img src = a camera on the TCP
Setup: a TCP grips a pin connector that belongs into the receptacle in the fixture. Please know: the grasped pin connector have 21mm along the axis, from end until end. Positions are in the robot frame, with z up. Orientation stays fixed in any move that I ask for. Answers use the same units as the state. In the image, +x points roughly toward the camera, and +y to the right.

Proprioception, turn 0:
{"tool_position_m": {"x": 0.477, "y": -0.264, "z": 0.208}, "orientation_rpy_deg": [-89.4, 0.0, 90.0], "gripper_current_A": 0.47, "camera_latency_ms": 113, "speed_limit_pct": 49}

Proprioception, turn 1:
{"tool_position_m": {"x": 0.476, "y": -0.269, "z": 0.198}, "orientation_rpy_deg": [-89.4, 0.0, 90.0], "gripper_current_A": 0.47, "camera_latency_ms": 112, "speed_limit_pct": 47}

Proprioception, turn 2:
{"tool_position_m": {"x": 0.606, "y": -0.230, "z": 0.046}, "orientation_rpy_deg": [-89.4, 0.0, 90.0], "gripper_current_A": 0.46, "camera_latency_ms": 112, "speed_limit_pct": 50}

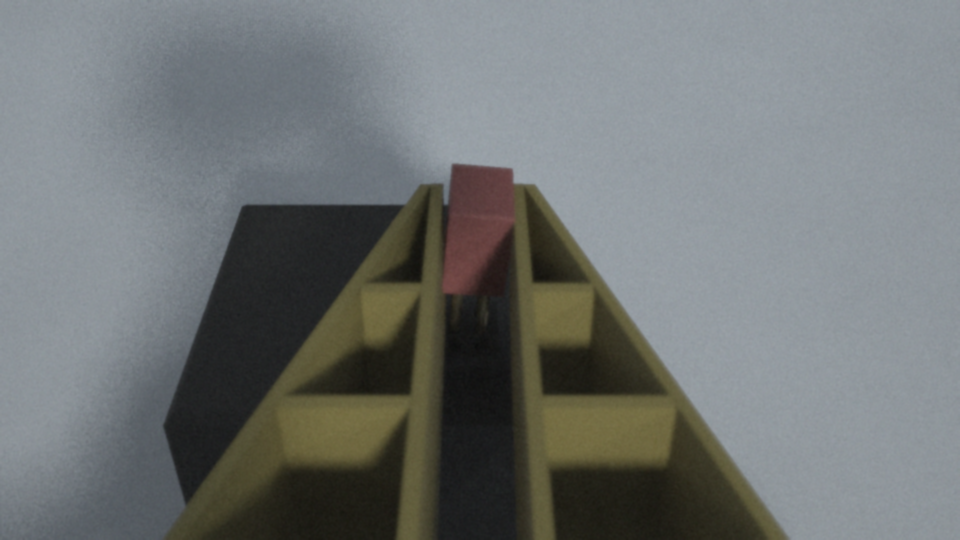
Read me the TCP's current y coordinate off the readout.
-0.230 m

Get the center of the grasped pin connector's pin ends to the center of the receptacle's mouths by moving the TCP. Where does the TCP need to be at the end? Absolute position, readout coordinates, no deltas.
{"x": 0.607, "y": -0.230, "z": 0.044}

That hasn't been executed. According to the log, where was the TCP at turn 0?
{"x": 0.477, "y": -0.264, "z": 0.208}
